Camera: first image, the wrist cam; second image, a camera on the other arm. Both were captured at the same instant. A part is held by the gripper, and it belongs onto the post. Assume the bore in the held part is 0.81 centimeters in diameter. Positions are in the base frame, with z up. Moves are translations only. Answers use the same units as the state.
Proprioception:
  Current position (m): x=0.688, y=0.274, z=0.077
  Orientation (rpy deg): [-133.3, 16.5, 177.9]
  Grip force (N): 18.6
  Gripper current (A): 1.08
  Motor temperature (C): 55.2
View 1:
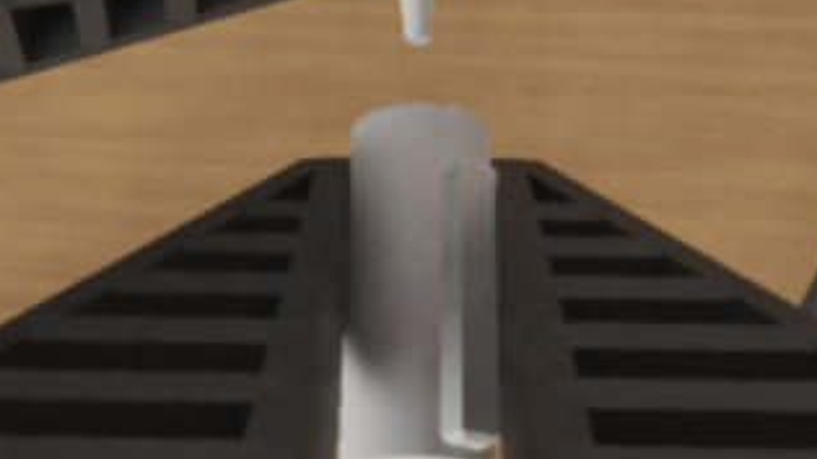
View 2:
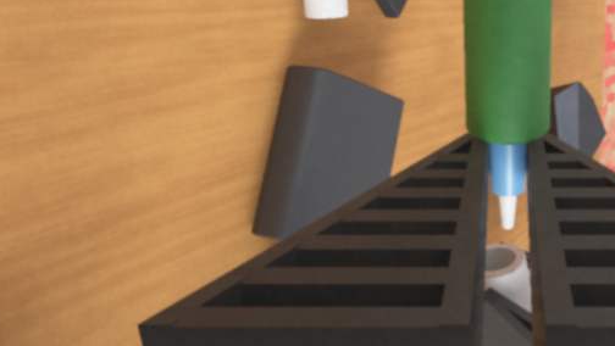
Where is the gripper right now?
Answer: x=0.688, y=0.274, z=0.077
